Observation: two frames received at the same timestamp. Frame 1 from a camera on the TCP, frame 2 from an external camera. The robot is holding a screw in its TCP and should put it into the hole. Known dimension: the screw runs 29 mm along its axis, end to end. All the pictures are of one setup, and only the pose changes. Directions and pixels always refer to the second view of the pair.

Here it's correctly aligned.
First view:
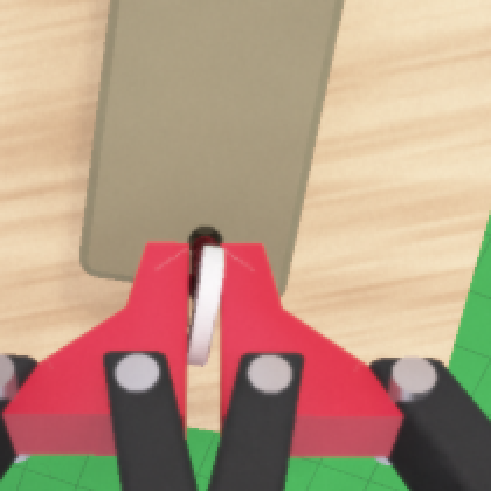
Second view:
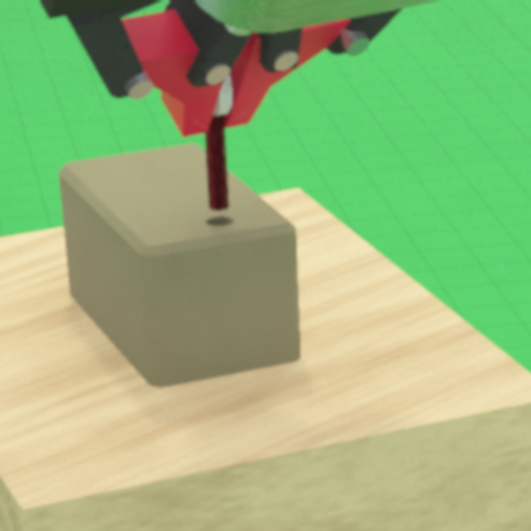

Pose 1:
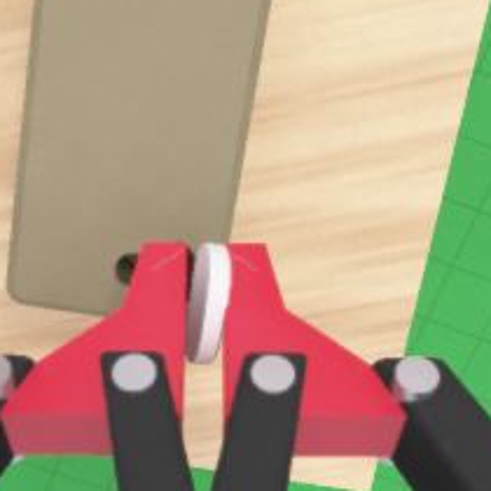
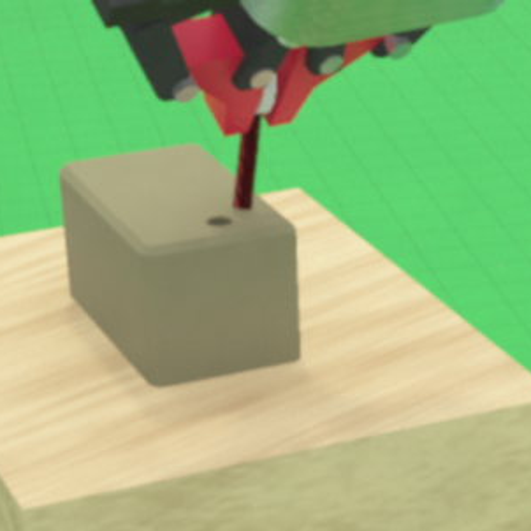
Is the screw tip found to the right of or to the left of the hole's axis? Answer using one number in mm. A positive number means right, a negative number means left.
+4
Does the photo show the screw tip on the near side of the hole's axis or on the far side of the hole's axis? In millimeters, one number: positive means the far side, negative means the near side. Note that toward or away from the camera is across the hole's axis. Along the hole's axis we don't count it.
+5
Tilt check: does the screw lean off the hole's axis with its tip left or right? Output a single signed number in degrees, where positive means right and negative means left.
-9
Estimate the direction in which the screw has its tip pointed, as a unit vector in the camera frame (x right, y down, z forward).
[-0.14, 0.90, 0.41]

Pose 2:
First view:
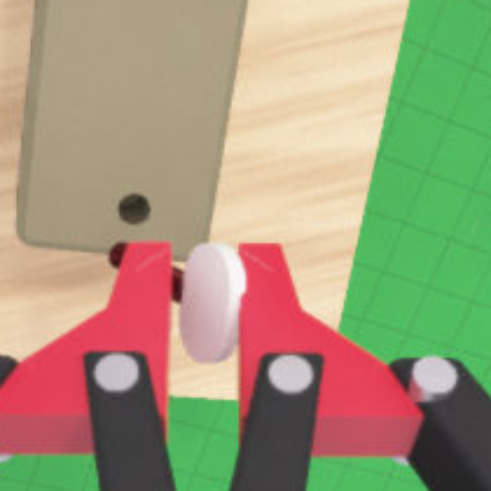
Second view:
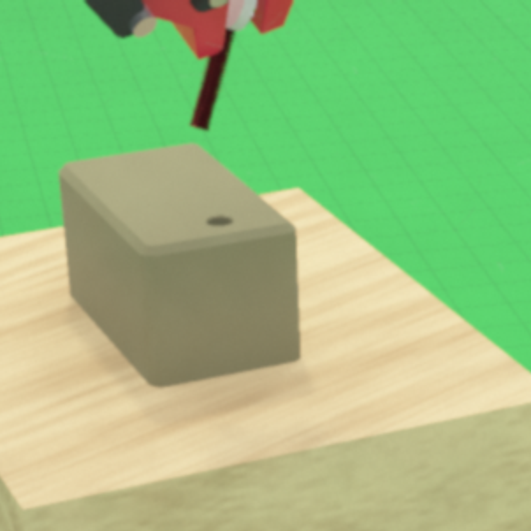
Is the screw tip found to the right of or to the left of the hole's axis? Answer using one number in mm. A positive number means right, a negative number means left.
-3
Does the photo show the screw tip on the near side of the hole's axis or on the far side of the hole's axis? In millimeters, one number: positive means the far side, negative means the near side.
-3
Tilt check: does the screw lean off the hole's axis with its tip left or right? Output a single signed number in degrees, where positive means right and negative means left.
-19
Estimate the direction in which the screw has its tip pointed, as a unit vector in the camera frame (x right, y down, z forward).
[-0.30, 0.91, 0.30]
